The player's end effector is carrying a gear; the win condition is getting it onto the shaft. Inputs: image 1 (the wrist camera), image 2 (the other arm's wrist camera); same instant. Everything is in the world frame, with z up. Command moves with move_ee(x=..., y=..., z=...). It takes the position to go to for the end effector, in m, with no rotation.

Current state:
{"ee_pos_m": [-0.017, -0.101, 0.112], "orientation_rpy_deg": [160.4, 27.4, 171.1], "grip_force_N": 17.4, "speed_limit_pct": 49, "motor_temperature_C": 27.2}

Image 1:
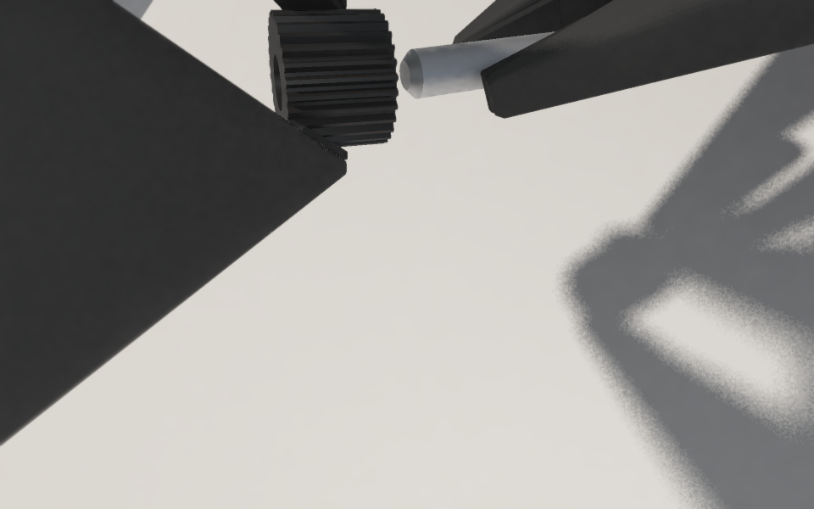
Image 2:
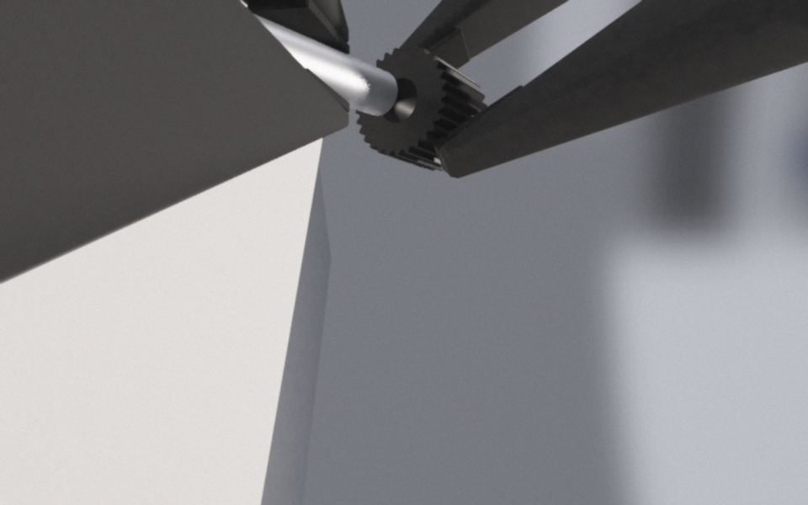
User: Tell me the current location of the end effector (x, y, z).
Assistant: [-0.017, -0.101, 0.112]

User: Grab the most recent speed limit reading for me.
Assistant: 49%
